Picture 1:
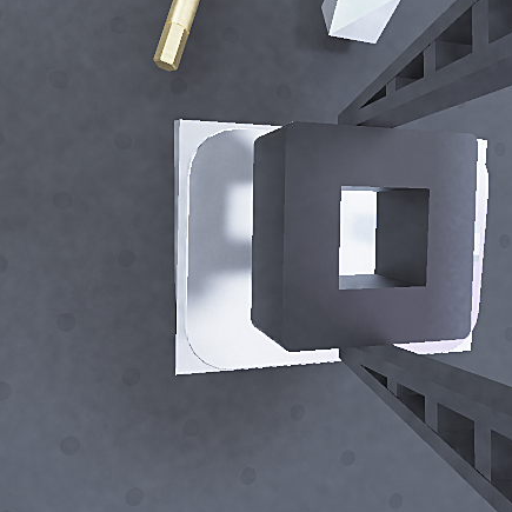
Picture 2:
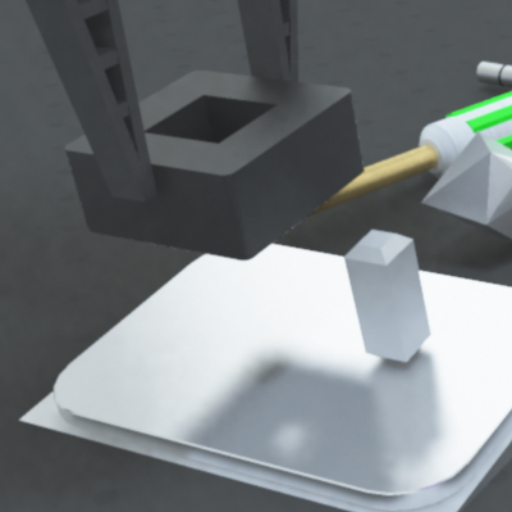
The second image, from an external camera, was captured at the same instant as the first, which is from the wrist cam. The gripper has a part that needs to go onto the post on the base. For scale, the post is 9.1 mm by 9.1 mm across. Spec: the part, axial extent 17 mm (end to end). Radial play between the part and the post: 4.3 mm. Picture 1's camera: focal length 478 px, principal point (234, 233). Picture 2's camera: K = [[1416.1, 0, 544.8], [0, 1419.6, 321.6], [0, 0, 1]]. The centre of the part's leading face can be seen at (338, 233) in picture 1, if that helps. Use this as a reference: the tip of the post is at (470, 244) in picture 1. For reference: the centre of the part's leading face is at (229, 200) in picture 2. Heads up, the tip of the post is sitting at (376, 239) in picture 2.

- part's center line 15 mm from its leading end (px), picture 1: (379, 237)
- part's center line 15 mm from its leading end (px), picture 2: (212, 127)
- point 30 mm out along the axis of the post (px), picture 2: (344, 85)
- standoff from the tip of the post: 1.1 mm
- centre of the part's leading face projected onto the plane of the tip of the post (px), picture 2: (230, 205)
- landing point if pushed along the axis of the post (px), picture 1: (335, 232)
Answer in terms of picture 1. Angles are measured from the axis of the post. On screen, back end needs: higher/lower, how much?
Lower, 2.9°
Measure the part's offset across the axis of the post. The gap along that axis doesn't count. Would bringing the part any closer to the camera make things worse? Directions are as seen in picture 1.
Yes
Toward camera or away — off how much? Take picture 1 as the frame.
35.1 mm toward the camera.
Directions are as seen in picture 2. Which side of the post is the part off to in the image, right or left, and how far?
Left, 24.4 mm
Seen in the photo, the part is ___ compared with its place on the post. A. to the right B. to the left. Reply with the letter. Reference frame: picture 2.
B
